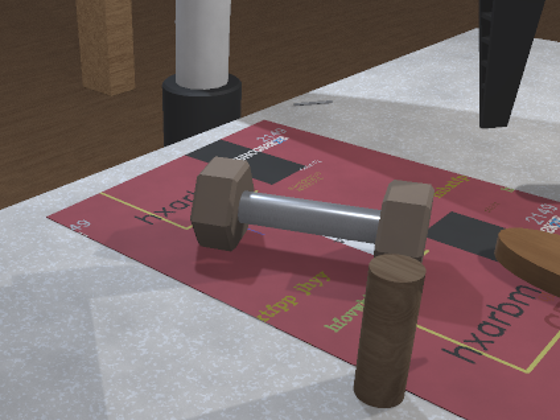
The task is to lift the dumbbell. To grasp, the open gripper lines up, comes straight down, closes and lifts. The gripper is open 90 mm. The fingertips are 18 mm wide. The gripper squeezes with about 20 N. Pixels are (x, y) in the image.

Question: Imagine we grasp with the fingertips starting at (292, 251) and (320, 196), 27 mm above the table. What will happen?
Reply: It's held firmly, and lifts cleanly.
